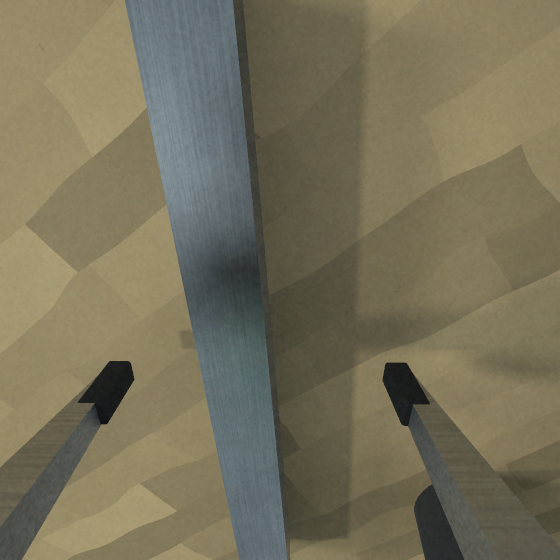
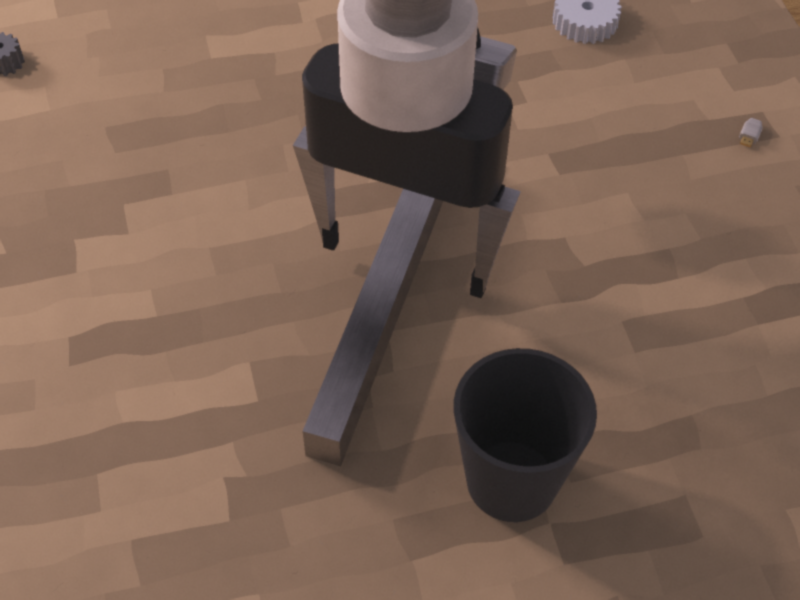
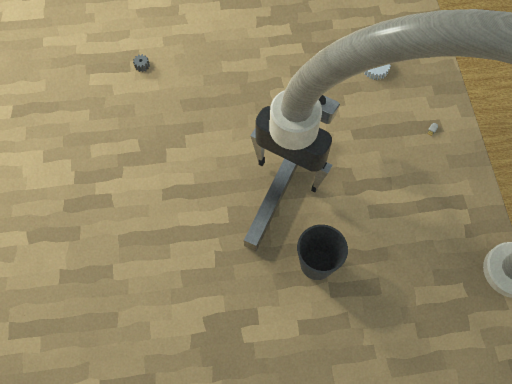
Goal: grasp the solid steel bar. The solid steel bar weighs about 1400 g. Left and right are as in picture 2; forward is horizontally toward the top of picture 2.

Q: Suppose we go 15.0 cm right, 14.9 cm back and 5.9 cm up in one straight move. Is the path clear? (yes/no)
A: no
